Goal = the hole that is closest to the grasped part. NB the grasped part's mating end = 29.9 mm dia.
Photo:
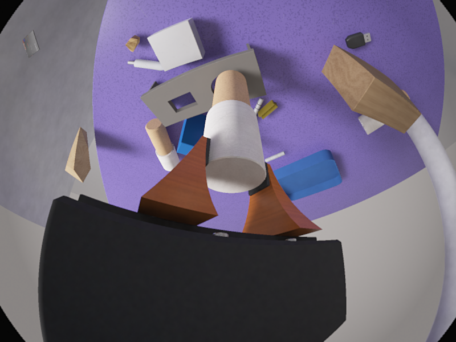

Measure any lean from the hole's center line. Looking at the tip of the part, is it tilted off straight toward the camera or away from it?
Away
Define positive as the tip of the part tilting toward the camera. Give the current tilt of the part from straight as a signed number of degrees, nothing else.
-3
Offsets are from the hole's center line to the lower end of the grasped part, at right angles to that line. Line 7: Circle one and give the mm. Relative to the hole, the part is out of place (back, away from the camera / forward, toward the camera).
Forward, toward the camera, 8 mm
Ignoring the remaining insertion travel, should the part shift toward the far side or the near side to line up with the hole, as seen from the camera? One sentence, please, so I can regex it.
It should shift toward the far side.
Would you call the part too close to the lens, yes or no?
Yes
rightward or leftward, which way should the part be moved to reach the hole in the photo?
leftward
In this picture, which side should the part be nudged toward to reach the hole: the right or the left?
It should be nudged toward the left.
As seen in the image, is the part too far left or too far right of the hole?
Too far right
